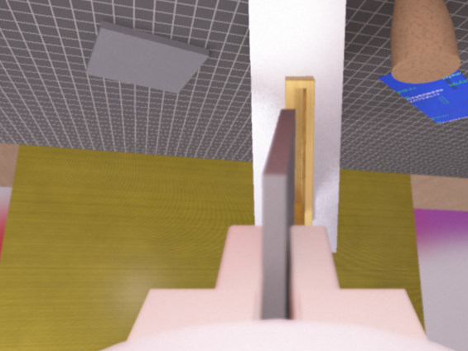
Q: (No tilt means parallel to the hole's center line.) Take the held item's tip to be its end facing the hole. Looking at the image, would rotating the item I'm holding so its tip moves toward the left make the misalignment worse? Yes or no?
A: No
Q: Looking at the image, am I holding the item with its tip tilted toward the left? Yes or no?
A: No
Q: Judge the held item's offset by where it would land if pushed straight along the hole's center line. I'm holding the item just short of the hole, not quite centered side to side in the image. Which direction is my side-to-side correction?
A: Rightward.
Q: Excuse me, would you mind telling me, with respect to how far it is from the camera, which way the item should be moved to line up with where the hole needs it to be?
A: Farther from the camera
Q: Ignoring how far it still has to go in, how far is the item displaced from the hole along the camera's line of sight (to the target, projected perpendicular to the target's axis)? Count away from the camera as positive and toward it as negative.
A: -1 mm
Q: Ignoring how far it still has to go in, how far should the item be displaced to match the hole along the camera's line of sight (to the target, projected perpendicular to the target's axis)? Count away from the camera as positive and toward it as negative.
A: +1 mm
